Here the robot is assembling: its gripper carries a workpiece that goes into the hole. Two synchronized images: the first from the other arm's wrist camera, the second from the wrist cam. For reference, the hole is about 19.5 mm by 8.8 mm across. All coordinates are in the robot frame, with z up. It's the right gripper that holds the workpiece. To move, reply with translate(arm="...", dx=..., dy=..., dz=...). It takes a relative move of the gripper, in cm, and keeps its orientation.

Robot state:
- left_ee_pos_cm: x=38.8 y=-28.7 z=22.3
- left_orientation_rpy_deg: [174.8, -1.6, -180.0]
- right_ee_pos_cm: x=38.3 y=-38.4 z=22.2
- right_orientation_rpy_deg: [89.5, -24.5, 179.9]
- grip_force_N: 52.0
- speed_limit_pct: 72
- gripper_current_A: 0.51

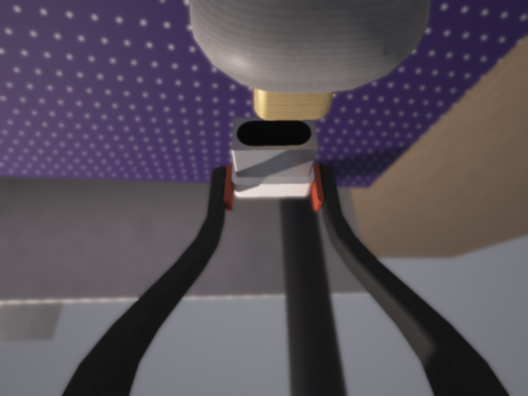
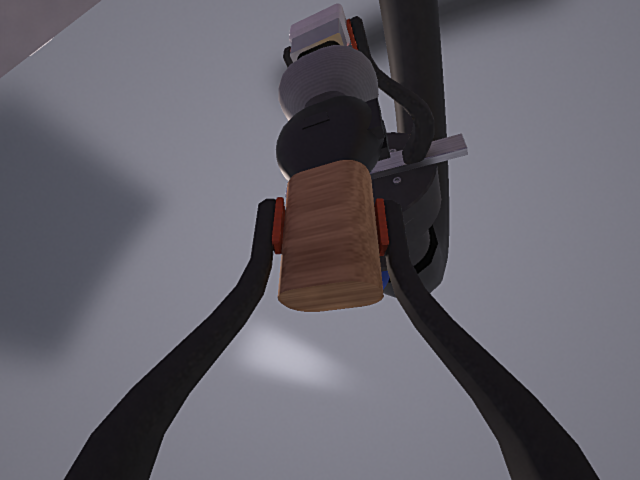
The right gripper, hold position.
translate(arm="right", dx=0.0, dy=0.0, dz=0.0)
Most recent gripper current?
0.51 A
